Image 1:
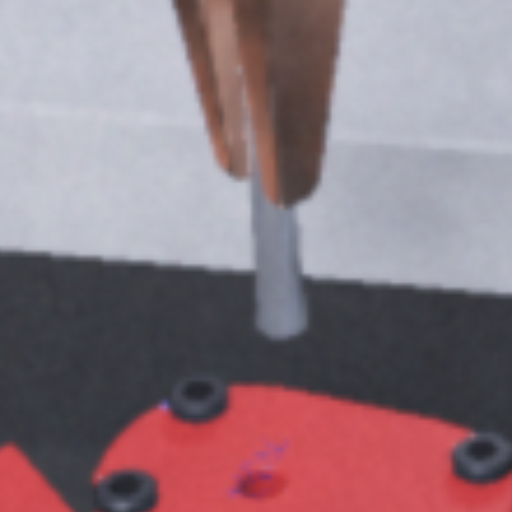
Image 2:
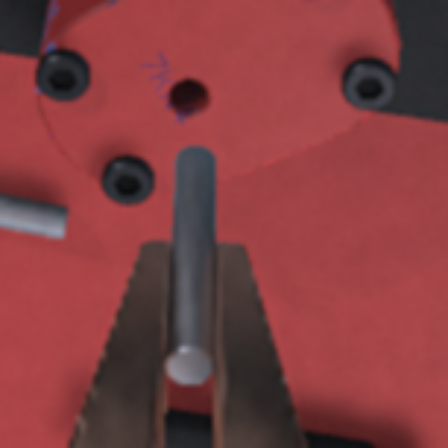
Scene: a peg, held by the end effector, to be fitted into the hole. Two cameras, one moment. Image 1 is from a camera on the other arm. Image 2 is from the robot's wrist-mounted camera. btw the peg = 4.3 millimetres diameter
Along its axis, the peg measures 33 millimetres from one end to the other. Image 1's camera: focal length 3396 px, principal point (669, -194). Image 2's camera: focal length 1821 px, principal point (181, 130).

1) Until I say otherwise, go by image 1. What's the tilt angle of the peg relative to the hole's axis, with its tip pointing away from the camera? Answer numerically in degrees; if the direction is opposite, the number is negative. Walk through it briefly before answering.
Tip at (282, 326)
10 mm back along its center line: (276, 235)
If it were straight, that would be at (276, 235)
The difference has a component of 0.0 px closer to the camera
At about 6.12 px/mm, that's 0.0 / 6.12 = 0.0 mm
Its tail end leans asin(0.0 / 10) = 0° that way
=> 0
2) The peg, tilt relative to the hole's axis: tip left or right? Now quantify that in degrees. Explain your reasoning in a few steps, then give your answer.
Tip at (282, 326)
10 mm back along its center line: (276, 235)
If it were straight, that would be at (276, 235)
The difference has a component of 0.0 px right
At about 11.07 px/mm, that's 0.0 / 11.07 = 0.0 mm
Its tail end leans asin(0.0 / 10) = 0° that way
=> 0 degrees
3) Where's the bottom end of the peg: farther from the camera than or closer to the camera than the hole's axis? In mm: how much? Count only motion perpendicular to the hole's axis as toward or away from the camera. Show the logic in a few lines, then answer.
Image 1: tip at (282, 326), hole at (262, 482)
Image 2: tip at (195, 161), hole at (188, 97)
Let g be the gap along the axis, d the offset away from image 1's camera, and s the offset to the right in image 1
s ≈ 2.9 mm
In image 1 it looks 13.9 mm out along the axis: 0.79 g + 0.61 d = 13.9
In image 2 it looks 6.5 mm out along the axis: 0.52 g - 0.49 d - 0.7 s = 6.5
Solving: g = 17.1 mm, d = 0.7 mm
=> farther, 0.7 mm
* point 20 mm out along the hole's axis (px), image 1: (249, 307)
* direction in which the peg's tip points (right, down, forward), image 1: [0.01, 0.89, 0.45]
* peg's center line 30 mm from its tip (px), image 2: (190, 347)
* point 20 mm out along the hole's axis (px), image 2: (184, 199)
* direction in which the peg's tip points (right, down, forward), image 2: [0.02, -0.54, 0.84]
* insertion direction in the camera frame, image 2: [0.02, -0.54, 0.84]
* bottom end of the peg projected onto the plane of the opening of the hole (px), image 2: (198, 76)
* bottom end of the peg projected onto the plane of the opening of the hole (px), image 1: (292, 474)
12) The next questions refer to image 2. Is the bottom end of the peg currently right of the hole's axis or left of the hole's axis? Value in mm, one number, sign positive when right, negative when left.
1.0
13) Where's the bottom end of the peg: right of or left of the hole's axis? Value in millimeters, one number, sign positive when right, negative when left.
1.0
